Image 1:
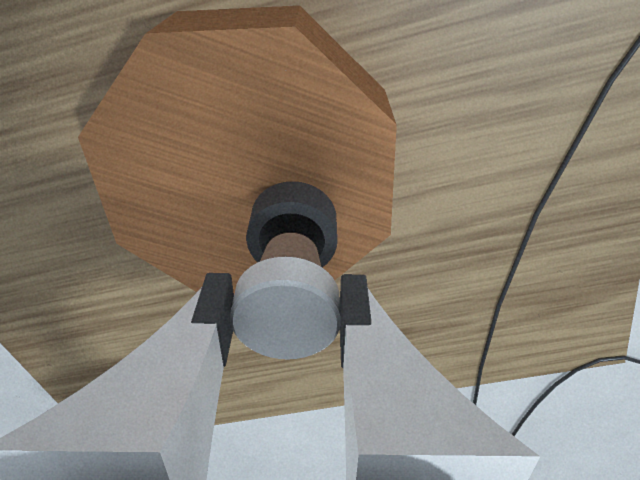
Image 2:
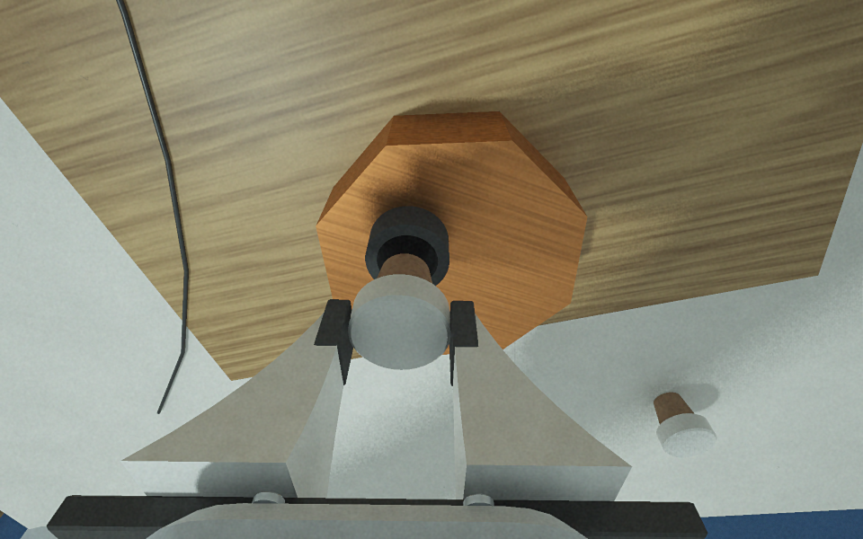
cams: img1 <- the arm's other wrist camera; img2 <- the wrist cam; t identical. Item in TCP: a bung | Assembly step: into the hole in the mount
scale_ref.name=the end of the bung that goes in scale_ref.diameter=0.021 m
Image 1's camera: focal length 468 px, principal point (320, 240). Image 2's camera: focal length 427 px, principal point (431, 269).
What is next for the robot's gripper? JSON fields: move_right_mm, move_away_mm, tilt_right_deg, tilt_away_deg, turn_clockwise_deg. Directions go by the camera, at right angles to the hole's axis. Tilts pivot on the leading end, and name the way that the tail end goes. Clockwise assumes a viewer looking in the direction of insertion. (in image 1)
{"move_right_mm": -0.3, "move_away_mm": 0.2, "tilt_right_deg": 0, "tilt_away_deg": 0, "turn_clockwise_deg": 0}
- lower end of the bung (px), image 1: (291, 254)
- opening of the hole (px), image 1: (291, 241)
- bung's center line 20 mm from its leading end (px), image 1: (287, 297)
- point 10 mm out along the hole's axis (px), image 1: (290, 260)
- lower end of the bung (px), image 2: (405, 274)
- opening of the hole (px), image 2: (407, 261)
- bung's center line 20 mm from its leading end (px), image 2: (401, 312)
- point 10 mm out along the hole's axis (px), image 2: (405, 278)
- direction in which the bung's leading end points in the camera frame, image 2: [0.01, -0.58, 0.81]
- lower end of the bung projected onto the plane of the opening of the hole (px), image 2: (406, 261)
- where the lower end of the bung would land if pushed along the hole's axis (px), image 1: (292, 241)
